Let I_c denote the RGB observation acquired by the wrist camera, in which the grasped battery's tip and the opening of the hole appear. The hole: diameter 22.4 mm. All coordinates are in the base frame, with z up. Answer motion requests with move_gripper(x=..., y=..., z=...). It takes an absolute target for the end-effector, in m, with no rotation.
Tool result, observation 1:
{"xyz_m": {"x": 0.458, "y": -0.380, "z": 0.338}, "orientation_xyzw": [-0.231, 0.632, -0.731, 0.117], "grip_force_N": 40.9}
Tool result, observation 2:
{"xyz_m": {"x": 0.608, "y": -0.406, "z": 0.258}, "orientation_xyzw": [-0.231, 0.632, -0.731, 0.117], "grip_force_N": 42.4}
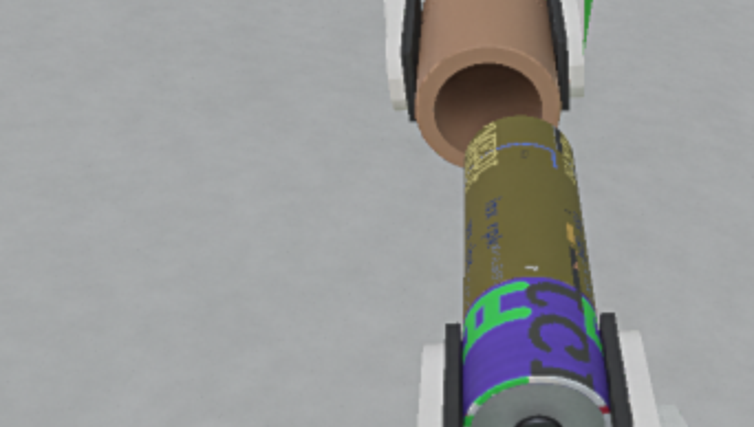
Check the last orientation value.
[-0.231, 0.632, -0.731, 0.117]
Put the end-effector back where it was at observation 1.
move_gripper(x=0.458, y=-0.380, z=0.338)
